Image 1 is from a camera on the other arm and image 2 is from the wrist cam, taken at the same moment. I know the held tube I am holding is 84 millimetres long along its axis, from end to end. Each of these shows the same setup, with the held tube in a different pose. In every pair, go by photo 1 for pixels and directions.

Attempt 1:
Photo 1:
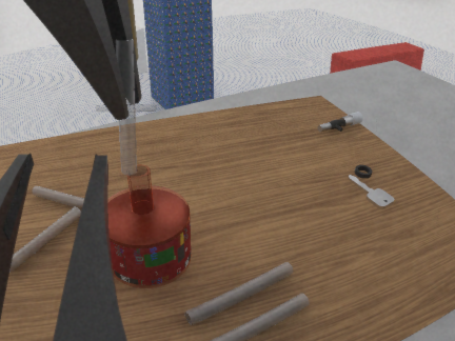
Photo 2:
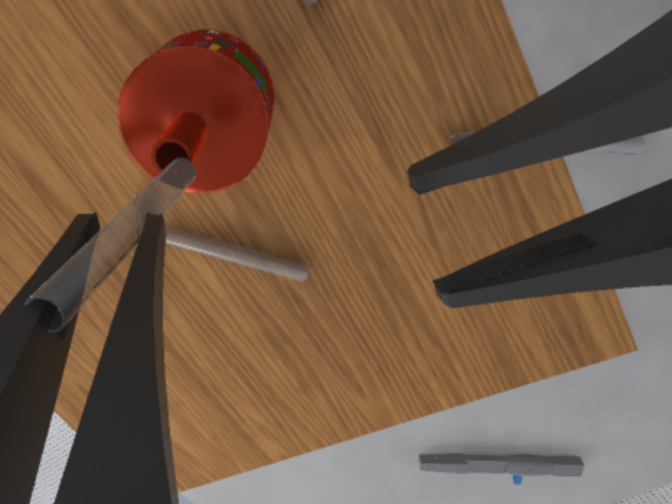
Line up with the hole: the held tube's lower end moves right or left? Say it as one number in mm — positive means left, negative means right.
-5.9
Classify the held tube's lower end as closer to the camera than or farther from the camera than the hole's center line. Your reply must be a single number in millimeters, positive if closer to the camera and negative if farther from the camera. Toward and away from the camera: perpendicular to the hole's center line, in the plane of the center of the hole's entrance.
2.0
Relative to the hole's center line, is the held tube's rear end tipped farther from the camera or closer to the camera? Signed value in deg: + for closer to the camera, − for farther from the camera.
-8

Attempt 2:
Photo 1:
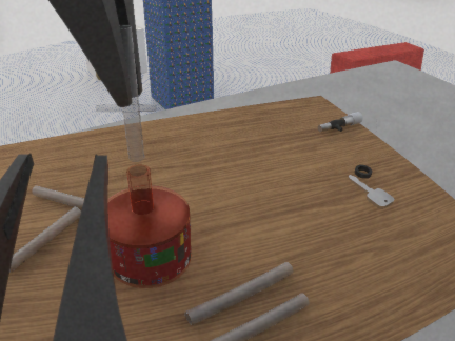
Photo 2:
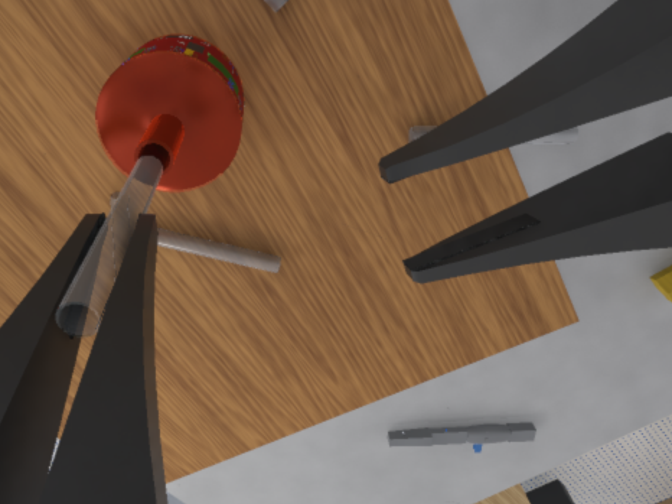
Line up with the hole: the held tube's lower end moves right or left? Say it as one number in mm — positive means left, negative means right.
0.0
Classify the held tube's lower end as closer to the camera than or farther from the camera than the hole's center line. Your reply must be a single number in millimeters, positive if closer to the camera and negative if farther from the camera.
0.0
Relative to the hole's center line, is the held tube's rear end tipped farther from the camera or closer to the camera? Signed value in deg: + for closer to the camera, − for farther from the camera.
0

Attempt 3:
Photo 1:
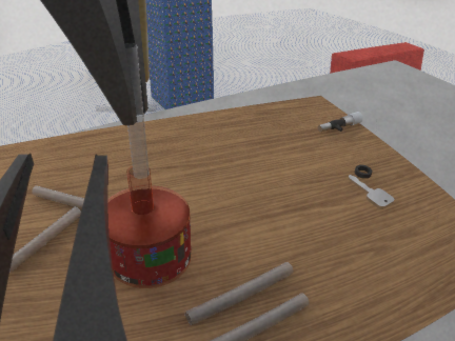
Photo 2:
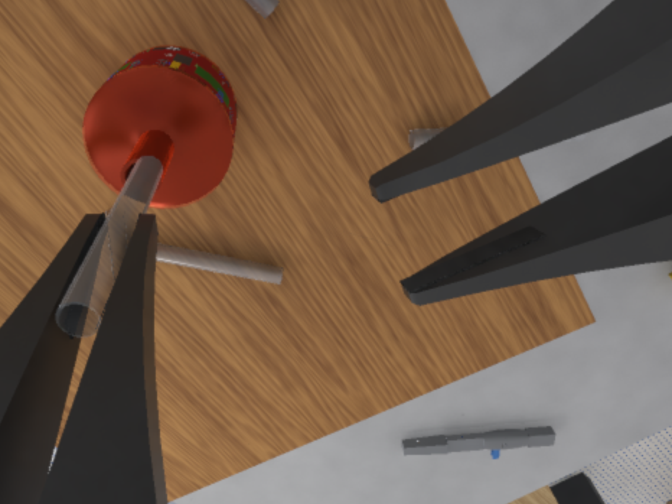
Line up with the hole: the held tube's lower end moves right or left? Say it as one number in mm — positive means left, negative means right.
1.8
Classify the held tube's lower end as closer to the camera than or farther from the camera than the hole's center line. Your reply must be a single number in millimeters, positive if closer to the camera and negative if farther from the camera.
4.7
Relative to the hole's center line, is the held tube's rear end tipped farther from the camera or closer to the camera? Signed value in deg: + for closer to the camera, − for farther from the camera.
0

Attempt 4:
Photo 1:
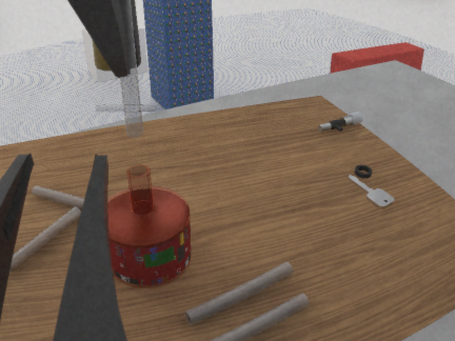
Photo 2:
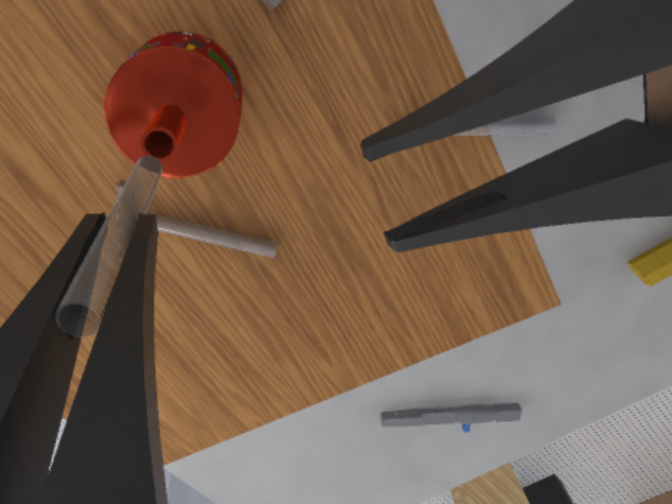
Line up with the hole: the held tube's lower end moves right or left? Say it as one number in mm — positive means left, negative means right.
0.8
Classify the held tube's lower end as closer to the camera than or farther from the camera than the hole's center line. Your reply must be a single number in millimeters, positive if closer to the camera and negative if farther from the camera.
2.0
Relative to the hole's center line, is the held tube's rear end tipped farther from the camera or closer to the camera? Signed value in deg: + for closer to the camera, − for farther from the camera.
0

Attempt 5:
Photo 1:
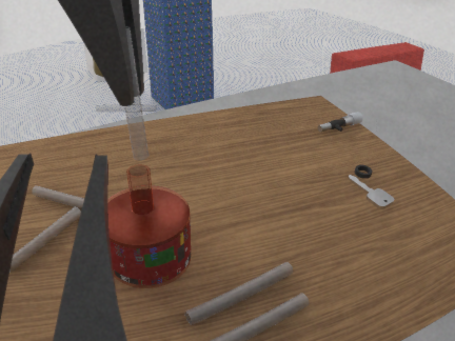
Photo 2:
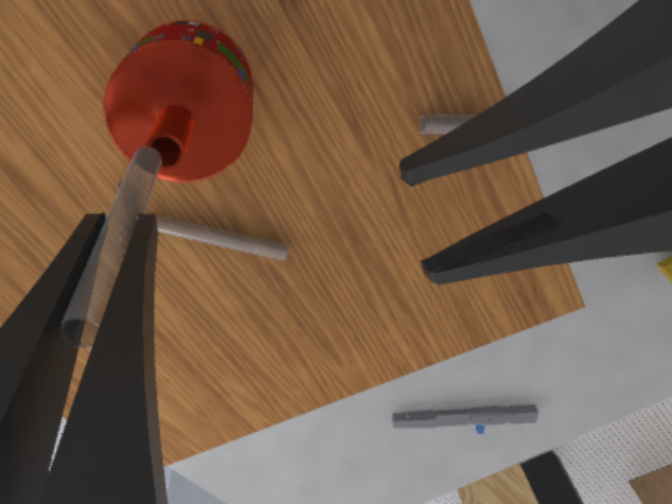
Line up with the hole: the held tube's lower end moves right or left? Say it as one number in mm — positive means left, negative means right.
2.9
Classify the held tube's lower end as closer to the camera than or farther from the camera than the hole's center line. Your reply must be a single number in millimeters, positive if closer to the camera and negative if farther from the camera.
-4.1
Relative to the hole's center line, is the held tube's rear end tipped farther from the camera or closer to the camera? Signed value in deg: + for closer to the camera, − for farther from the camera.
-1
